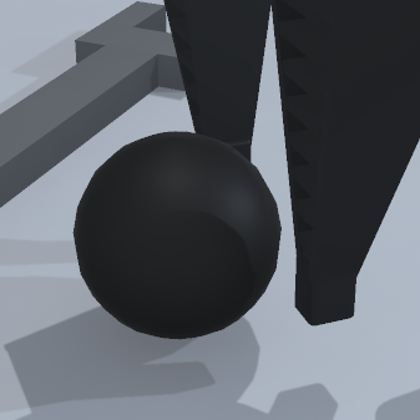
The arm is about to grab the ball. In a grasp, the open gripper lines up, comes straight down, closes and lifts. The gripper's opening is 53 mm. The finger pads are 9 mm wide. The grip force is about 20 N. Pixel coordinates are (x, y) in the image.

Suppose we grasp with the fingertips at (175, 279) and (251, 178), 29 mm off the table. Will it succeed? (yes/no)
yes
